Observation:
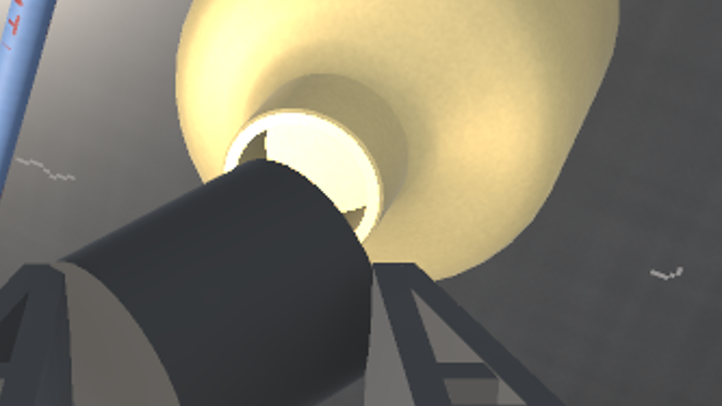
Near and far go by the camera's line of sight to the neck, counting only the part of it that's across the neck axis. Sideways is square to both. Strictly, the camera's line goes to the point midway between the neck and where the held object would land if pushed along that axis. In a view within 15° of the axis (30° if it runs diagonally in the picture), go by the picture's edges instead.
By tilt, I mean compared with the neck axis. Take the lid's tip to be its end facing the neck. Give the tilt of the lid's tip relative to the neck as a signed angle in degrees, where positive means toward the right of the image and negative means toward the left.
+22°

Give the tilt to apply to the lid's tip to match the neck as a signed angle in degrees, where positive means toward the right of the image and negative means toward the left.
-22°

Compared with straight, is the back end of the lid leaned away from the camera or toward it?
Away from the camera

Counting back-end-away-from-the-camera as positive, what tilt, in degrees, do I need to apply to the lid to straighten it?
-24 degrees

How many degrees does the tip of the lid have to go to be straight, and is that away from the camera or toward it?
24°, away from the camera

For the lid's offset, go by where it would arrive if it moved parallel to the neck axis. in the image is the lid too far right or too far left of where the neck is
too far right

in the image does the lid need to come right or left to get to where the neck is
left

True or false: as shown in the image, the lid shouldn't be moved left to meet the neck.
False

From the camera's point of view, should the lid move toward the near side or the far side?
Toward the far side.
